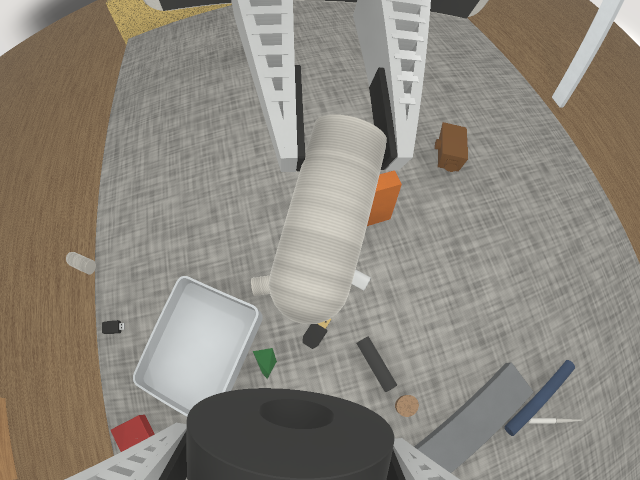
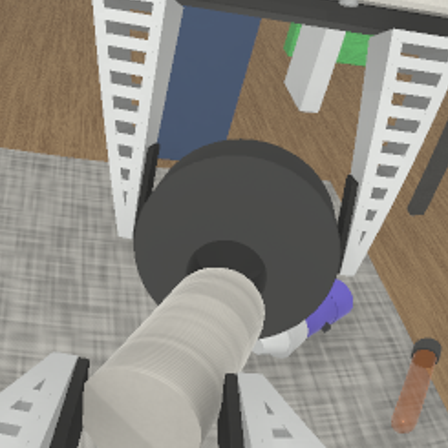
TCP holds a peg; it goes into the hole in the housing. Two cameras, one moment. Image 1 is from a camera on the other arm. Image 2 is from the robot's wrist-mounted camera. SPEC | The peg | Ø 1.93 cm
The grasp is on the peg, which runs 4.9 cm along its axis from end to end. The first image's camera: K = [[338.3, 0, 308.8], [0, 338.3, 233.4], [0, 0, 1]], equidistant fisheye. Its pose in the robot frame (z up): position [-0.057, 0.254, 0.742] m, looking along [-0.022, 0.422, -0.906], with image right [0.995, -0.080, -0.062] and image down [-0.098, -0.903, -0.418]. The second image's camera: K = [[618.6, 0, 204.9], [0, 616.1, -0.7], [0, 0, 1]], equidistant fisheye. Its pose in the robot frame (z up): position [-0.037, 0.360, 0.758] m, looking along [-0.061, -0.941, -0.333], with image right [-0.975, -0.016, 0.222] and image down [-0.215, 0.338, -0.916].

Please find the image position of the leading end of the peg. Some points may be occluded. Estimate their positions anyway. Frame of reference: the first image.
(298, 321)
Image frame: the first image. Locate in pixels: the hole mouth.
(296, 412)
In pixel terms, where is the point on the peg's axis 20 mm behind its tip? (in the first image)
(321, 241)
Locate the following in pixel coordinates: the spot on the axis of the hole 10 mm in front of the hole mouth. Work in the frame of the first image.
(300, 380)
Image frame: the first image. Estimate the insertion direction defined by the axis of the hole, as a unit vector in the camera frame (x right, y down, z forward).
[-0.10, 0.99, -0.12]
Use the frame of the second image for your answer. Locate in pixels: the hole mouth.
(226, 276)
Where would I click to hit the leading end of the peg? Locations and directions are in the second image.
(228, 294)
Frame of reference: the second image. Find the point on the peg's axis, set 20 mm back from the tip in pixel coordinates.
(199, 337)
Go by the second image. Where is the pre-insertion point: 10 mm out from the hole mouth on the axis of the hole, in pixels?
(221, 293)
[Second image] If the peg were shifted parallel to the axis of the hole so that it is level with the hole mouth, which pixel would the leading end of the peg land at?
(239, 246)
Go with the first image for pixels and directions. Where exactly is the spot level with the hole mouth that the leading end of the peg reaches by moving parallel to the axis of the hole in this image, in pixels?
(288, 426)
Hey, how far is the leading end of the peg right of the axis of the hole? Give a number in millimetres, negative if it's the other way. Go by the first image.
-1.8
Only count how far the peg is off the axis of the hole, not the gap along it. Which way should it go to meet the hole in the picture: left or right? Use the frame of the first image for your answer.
Right
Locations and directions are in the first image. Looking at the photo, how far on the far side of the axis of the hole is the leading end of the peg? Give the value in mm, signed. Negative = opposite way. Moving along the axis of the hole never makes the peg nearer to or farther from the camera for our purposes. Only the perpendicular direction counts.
-9.4
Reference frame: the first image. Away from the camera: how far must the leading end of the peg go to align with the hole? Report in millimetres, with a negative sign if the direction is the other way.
9.4
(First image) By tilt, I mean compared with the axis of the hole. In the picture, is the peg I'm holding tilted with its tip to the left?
Yes
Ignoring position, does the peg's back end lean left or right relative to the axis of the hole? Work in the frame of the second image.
Left
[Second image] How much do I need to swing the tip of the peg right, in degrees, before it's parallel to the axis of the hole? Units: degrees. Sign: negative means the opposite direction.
-9.9
